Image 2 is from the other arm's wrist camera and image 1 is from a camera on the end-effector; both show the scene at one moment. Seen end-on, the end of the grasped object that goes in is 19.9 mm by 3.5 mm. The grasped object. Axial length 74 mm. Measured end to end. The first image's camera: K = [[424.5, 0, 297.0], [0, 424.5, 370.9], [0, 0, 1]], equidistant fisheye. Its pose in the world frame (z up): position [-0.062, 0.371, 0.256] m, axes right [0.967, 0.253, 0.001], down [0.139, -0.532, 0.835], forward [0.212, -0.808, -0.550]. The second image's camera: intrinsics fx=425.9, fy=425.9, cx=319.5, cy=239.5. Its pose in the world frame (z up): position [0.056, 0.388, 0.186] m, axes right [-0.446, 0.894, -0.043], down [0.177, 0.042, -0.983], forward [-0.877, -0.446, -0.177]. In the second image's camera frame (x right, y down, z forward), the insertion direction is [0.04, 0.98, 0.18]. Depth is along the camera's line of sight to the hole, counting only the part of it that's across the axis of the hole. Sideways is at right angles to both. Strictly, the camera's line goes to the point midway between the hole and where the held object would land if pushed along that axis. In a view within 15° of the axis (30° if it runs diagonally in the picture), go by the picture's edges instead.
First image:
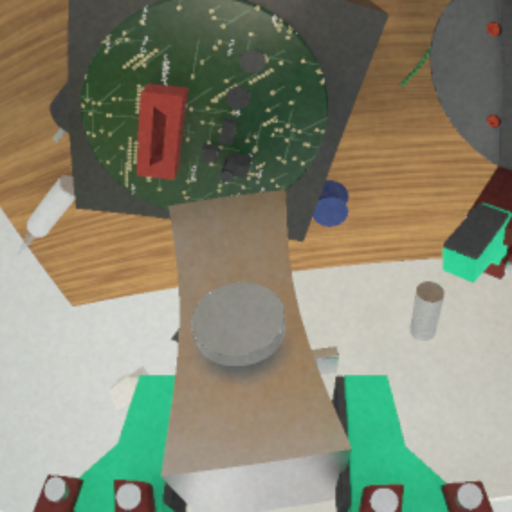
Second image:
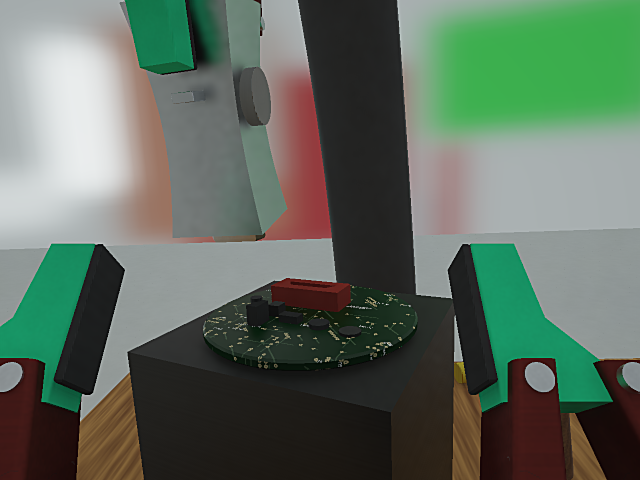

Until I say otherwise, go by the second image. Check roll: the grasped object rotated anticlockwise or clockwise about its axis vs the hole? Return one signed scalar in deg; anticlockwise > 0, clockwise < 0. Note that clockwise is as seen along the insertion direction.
15

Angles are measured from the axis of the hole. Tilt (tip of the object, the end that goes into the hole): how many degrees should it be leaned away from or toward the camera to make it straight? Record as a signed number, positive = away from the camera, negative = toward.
-8°

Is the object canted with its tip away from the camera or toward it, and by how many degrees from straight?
Tip away from the camera, 8°

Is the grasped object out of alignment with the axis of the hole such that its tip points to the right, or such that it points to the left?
Right

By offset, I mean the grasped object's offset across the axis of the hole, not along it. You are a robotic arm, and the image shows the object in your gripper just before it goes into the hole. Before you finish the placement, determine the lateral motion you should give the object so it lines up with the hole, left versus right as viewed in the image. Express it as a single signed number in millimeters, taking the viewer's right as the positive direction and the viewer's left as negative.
+26.0 mm

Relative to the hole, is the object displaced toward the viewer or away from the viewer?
Toward the viewer

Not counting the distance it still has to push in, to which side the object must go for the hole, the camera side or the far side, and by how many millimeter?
To the far side, 15.9 mm.
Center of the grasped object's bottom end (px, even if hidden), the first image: [231, 227]
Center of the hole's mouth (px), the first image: [157, 137]
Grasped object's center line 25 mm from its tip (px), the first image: [238, 291]
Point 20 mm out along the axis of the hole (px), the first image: [139, 170]
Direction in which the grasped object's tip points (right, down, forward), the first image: [-0.16, -0.84, 0.52]
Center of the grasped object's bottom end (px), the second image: [237, 240]
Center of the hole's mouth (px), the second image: [310, 284]
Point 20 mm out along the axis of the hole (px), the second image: [307, 235]
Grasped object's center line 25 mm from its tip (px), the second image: [224, 168]
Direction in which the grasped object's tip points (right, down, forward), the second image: [0.10, 0.94, 0.33]
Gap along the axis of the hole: 22.6 mm
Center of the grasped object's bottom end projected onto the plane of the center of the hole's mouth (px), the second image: [242, 302]
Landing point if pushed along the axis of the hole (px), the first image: [239, 185]
